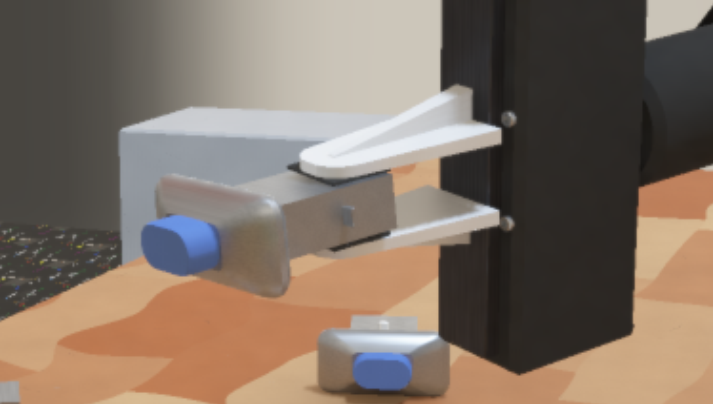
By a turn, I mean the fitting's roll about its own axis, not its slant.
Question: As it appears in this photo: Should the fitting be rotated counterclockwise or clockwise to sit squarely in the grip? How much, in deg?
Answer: 7 degrees clockwise

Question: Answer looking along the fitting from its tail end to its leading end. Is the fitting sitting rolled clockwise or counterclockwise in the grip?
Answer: Clockwise

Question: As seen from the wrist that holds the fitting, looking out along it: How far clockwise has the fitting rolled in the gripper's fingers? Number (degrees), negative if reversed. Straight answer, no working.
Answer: 7

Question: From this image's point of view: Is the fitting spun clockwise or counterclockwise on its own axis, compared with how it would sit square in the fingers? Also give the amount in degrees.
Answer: 7 degrees counterclockwise
